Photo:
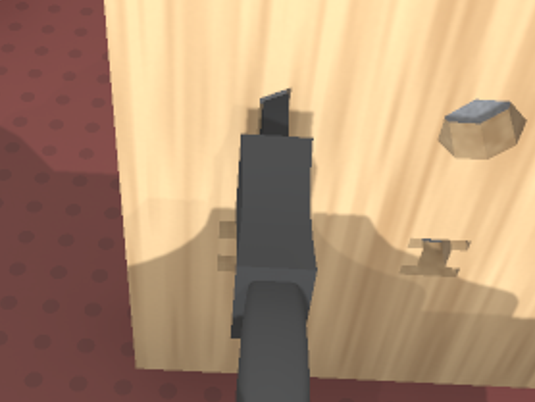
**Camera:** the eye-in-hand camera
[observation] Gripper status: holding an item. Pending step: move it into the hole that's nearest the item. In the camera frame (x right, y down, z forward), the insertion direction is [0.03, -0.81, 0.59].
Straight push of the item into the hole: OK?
Yes. It's lined up and straight, so guide it straight in.
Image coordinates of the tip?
(272, 120)
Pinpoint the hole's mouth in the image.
(272, 119)
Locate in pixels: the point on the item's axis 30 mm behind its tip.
(271, 331)
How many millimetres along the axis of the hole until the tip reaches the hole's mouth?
0.2 mm
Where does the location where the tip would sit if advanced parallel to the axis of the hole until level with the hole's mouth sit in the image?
(272, 119)
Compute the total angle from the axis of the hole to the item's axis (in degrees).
0 degrees
